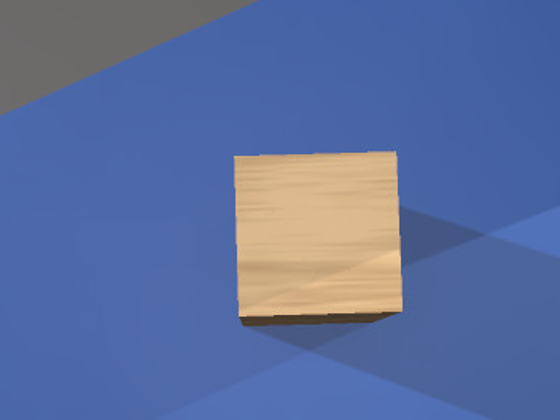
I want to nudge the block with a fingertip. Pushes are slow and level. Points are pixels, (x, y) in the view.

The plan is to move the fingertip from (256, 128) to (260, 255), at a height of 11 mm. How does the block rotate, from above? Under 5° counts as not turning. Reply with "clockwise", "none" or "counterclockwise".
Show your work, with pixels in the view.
In the view, it goes mostly down.
The center of mass is at (311, 248). Projected to the push's height, it's at (307, 257).
The push's line passes left of the center of mass.
Pushing down, left of the center of mass, turns it counterclockwise.
Answer: counterclockwise
